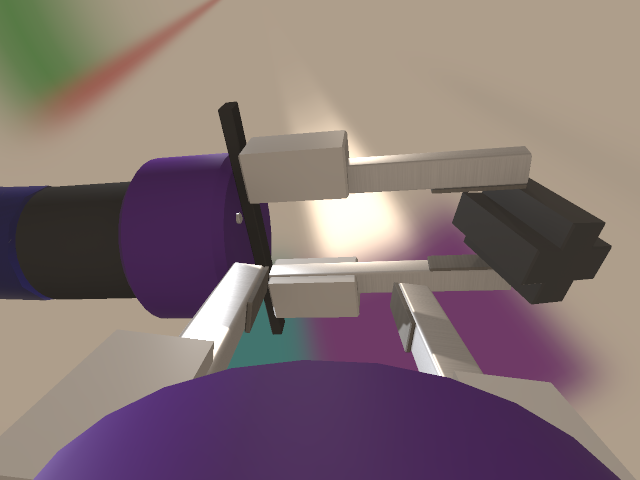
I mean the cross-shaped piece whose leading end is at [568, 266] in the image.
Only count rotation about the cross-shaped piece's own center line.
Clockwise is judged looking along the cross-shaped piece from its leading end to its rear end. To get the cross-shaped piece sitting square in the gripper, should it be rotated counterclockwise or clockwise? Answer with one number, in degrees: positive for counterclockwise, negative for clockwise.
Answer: +15
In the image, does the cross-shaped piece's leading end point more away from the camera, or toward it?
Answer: toward
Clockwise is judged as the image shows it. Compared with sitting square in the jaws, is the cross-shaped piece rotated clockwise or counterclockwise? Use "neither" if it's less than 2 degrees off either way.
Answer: clockwise
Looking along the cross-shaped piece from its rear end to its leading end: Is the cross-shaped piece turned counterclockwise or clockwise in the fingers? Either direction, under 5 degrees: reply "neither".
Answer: counterclockwise
